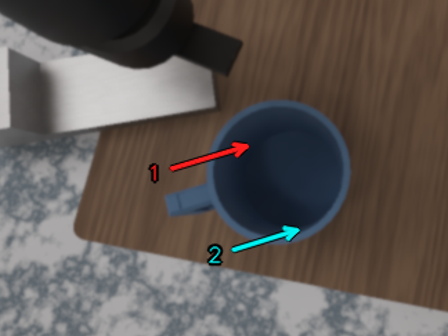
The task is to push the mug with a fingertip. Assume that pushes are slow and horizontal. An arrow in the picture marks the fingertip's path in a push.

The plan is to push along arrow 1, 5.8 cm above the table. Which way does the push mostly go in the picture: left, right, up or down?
right

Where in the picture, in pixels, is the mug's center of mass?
(278, 178)

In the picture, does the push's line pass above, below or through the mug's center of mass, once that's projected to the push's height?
Above it

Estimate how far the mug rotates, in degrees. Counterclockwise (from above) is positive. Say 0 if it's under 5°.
-24
